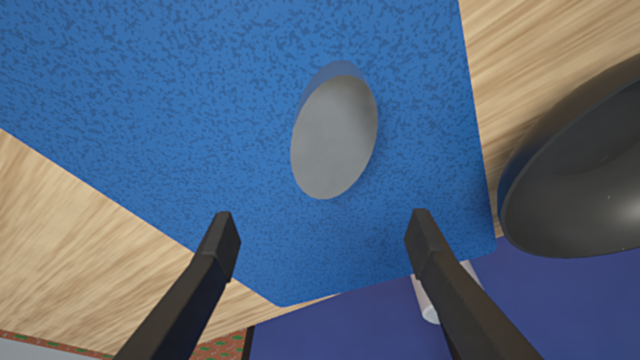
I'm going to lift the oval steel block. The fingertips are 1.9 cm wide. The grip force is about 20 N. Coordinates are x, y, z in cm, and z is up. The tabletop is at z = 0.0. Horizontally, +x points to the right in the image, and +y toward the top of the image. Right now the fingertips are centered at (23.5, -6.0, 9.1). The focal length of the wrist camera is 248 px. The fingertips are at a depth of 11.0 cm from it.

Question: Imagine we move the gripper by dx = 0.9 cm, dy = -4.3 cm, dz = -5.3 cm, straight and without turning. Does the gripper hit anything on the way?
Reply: No.

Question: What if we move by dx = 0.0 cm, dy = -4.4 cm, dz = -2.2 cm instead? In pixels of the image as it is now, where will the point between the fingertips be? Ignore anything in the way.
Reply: (321, 243)

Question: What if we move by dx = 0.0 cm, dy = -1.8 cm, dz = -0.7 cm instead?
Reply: (321, 236)

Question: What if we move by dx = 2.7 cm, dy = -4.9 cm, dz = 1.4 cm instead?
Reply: (373, 306)

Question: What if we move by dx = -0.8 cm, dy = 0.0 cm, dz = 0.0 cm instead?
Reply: (303, 226)

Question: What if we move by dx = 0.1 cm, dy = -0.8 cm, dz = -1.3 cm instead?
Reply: (322, 215)

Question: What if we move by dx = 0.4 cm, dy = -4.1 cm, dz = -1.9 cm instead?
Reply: (327, 244)

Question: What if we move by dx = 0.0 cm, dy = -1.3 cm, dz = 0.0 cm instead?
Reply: (321, 243)

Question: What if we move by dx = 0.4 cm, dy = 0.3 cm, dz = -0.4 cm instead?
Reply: (330, 214)
